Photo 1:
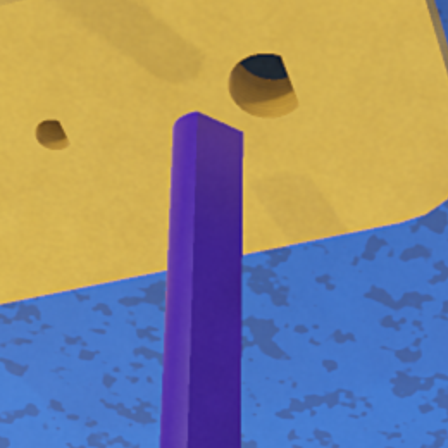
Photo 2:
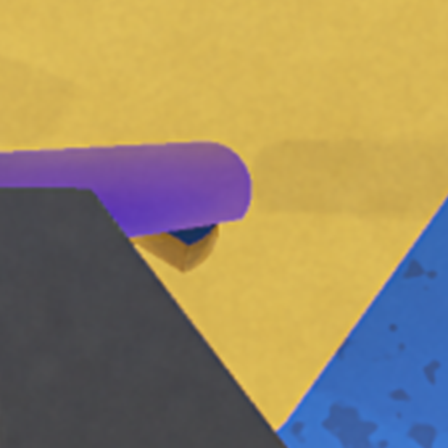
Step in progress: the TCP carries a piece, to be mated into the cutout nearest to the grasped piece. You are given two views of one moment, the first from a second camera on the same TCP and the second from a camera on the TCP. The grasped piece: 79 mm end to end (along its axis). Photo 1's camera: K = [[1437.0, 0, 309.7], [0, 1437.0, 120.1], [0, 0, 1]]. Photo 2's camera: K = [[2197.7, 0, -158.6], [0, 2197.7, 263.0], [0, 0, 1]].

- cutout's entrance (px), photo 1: (267, 86)
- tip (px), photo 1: (208, 130)
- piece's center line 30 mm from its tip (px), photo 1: (201, 411)
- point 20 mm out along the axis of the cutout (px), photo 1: (251, 208)
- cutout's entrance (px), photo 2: (165, 225)
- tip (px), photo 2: (205, 189)
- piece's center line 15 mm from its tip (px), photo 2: (133, 197)
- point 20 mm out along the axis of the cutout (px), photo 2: (146, 309)
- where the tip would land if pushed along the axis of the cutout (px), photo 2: (209, 167)
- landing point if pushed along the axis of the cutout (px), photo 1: (214, 95)

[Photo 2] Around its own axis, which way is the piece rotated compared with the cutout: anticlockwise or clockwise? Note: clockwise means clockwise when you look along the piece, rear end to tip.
anticlockwise

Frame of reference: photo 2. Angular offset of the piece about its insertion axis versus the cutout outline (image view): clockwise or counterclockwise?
counterclockwise

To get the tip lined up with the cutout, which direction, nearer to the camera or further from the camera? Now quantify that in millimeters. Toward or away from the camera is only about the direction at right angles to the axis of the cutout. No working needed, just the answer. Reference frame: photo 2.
further, 5.2 mm

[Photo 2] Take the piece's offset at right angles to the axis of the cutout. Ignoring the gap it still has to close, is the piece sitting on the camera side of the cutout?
Yes

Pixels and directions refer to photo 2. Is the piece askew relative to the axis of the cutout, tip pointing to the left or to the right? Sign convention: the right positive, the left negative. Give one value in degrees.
18

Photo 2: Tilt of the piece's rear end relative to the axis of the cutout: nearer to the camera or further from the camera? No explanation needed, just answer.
nearer

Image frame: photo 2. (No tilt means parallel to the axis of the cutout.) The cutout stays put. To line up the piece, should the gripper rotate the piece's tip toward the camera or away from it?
Rotate the tip 10° toward the camera.

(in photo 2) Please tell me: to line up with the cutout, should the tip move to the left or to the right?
left

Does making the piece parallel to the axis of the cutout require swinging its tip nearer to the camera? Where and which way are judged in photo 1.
no

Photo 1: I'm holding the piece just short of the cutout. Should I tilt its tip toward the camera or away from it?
Away from the camera.

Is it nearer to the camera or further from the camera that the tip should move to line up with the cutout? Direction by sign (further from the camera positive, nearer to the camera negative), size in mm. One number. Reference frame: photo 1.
-2.2

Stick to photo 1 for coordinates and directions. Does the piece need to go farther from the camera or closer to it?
Closer to the camera, by 2.2 mm.

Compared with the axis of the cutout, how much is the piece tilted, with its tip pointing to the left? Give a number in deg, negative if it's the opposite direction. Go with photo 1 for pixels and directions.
7

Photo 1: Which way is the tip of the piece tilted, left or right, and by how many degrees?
Left, 7 degrees
